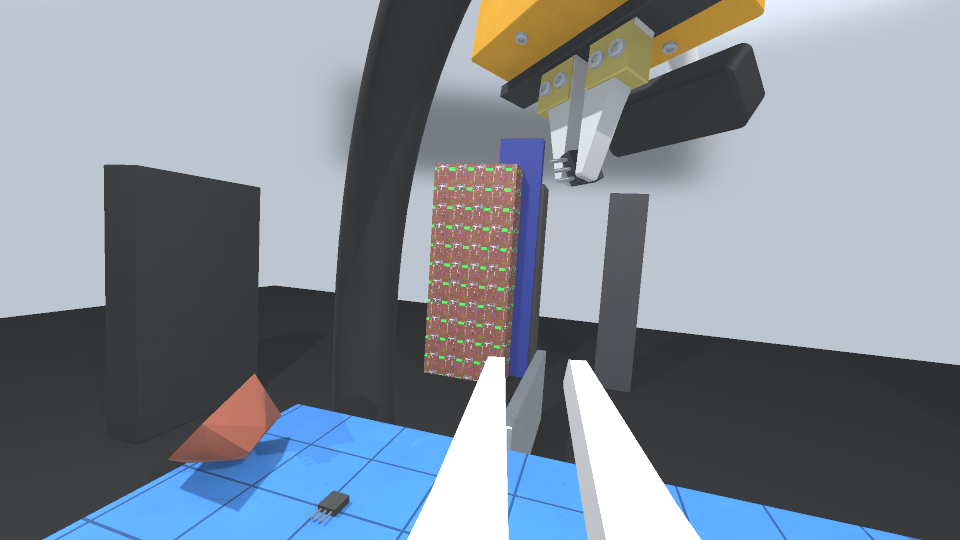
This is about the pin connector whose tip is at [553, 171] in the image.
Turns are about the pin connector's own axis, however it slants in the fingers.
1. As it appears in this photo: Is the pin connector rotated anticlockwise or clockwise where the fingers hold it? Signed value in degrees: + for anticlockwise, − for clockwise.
14.1

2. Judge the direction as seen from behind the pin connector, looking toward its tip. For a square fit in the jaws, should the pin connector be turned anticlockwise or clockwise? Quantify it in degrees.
14.1° anticlockwise
